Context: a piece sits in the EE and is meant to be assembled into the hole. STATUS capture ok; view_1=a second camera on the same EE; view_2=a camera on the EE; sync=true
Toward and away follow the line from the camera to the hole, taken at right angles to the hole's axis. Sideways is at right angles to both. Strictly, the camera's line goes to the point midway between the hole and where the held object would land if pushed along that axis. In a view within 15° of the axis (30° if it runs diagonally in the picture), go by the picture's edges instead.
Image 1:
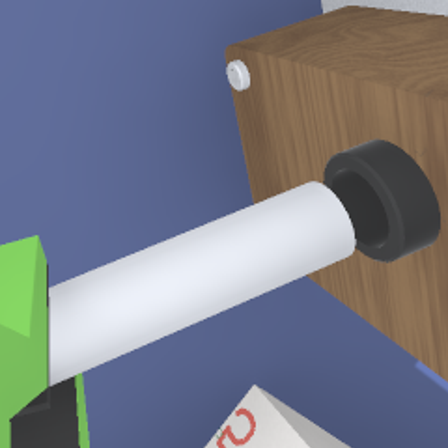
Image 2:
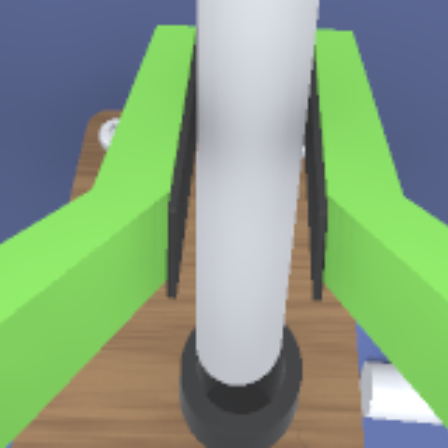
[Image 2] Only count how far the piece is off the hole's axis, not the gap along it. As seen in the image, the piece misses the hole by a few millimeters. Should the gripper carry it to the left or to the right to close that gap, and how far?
To the right, 0.7 mm

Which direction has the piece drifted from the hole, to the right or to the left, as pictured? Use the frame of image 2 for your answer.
It has drifted to the left.

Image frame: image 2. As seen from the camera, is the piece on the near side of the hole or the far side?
far
